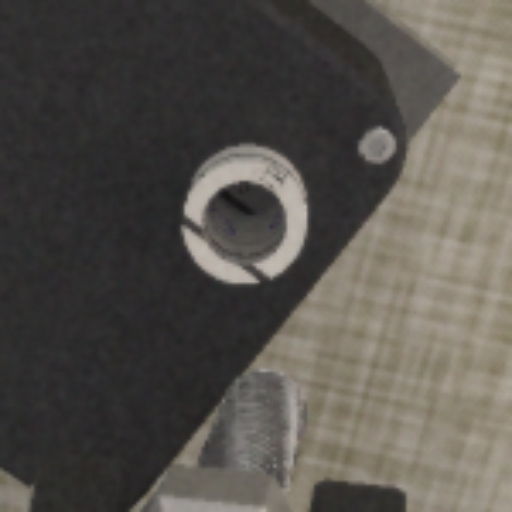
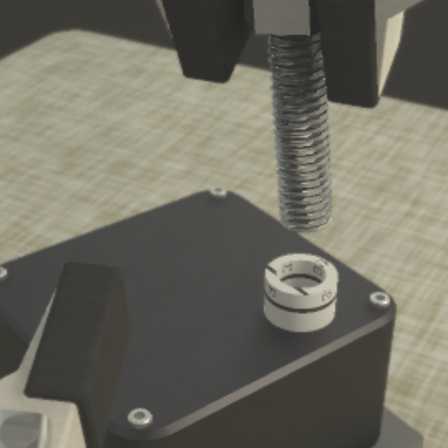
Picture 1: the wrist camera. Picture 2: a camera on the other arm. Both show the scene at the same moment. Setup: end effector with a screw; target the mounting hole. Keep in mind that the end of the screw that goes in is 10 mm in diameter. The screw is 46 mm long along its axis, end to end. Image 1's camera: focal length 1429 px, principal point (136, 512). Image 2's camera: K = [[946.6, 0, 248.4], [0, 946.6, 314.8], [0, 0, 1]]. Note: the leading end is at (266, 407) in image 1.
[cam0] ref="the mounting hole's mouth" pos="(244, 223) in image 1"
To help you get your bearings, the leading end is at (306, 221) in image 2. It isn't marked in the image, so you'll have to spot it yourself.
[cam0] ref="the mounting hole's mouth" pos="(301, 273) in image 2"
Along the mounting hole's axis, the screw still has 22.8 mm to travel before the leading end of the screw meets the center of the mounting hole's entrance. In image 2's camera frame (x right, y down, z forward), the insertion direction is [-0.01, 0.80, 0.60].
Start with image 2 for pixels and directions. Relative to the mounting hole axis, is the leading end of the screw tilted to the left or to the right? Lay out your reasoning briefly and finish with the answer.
Leading end at (306, 221)
30 mm back along its center line: (298, 63)
If it were straight, that would be at (314, 66)
The difference has a component of 16.6 px to the left
At about 5.98 px/mm, that's 16.6 / 5.98 = 2.8 mm
Its tail end leans asin(2.8 / 30) = 5° that way, so its leading end points to the right
Answer: Right

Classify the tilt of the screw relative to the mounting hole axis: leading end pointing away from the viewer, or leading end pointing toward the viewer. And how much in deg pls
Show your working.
If it were straight, the screw would be seen about 59° from end-on
It's seen about 61° from end-on
Its tail end leans 61 - 59 = 2° away from the viewer, so its leading end points toward the viewer
Answer: Toward, 2 deg

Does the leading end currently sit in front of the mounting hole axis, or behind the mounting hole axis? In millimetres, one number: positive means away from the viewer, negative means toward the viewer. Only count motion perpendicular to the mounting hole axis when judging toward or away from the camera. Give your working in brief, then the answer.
Image 2: leading end at (306, 221), mounting hole at (301, 273)
Image 1: leading end at (266, 407), mounting hole at (244, 223)
Let g be the gap along the axis, d the offset away from image 2's camera, and s the offset to the right in image 2
s ≈ 0.3 mm
In image 2 it looks 9.8 mm out along the axis: 0.83 g + 0.56 d = 9.8
In image 1 it looks 20.3 mm out along the axis: 0.25 g - 0.92 d - 0.29 s = 20.3
Solving: g = 22.6 mm, d = -16.0 mm
Answer: -16.0
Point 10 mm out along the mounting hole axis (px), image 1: (241, 245)
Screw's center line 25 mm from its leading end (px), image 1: (237, 493)
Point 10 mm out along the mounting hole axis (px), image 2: (303, 234)
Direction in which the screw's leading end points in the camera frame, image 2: [0.08, 0.83, 0.56]
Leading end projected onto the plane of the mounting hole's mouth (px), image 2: (300, 318)
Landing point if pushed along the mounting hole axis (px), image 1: (269, 342)
